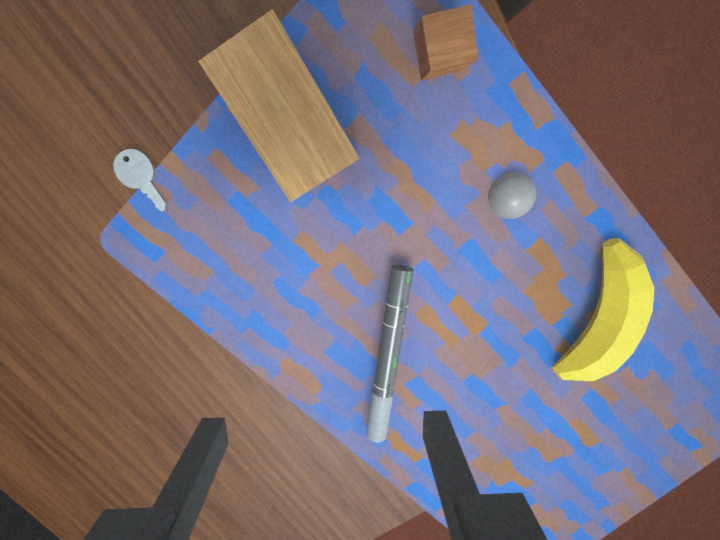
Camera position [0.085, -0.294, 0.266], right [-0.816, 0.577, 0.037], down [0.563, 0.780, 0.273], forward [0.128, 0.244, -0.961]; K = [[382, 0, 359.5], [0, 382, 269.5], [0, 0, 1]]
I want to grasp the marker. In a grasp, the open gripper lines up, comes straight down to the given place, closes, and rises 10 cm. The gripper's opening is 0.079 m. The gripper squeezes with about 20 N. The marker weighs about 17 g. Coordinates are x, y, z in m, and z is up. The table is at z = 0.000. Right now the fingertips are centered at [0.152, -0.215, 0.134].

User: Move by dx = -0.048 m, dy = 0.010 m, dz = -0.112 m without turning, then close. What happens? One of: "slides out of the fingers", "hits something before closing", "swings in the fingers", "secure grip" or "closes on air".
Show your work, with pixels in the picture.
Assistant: Open fingertips: [340, 291] and [457, 289]
Their height above the table: 0.022 m
Way in: clear.
Between the pads: nothing. They close 0.006 m short of it.
Answer: closes on air

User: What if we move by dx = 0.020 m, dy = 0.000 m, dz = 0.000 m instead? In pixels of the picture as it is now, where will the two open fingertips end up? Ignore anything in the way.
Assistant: [189, 454] and [382, 447]

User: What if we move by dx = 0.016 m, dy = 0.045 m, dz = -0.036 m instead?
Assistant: [281, 455] and [430, 450]

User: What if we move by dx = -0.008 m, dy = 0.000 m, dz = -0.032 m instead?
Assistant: [259, 376] and [423, 371]
